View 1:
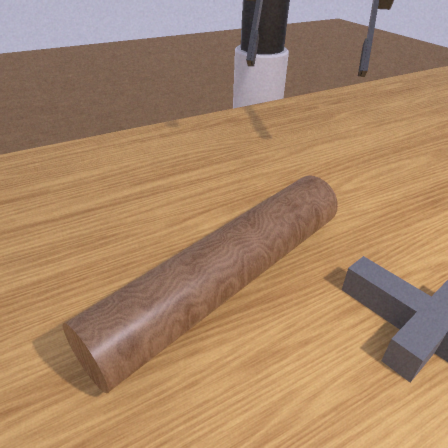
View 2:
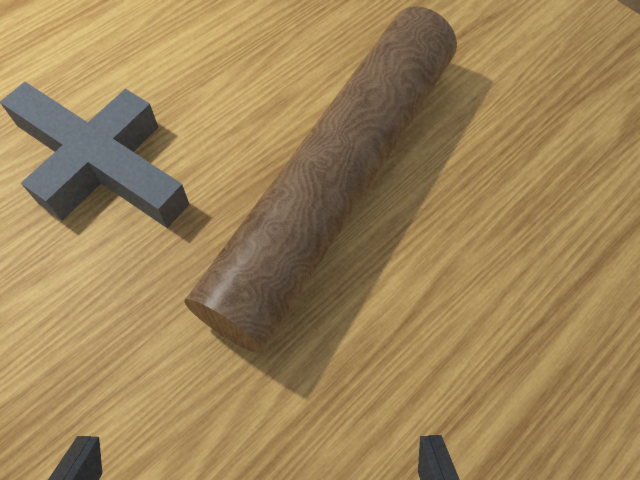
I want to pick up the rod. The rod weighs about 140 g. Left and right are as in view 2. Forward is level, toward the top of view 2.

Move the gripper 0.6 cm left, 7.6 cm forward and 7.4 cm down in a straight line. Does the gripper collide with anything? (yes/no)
no
